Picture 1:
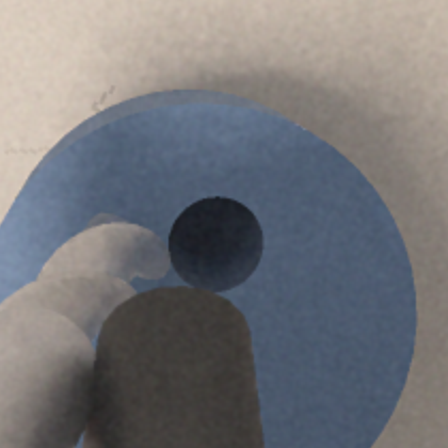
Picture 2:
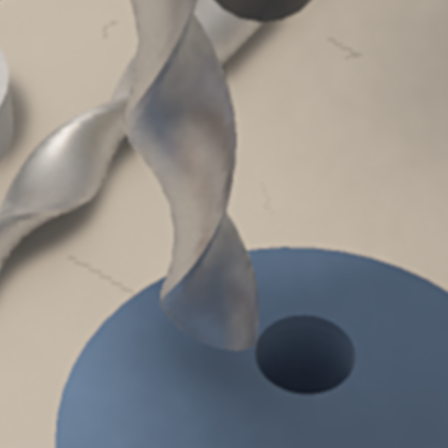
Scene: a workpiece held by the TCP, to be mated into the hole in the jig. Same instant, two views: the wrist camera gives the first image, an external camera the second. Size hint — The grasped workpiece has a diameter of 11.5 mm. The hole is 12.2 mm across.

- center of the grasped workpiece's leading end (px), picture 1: (128, 246)
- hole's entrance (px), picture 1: (215, 245)
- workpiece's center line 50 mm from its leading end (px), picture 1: (58, 338)
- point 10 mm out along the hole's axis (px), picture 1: (221, 258)
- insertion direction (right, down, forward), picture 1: [0.04, -0.35, 0.94]
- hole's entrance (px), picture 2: (305, 354)
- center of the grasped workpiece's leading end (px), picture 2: (213, 327)
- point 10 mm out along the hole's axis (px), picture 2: (310, 301)
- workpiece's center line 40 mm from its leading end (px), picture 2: (173, 84)
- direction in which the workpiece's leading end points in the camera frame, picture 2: [0.12, 0.58, 0.80]
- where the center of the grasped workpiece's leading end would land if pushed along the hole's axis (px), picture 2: (212, 358)
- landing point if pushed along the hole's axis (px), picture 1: (128, 238)
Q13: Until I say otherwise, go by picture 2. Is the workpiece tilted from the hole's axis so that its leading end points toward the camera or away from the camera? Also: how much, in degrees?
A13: away, 1°
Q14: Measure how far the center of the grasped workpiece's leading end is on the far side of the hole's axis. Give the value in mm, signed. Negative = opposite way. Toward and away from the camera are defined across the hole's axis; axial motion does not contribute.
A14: -2
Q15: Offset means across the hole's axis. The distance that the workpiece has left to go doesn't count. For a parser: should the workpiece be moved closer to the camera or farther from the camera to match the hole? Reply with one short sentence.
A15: It should be moved farther from the camera.
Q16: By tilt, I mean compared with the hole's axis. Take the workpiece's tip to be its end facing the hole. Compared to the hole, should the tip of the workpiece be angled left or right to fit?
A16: Left.
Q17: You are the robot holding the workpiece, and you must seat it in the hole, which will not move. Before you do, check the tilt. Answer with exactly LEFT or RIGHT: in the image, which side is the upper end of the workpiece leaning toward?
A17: LEFT
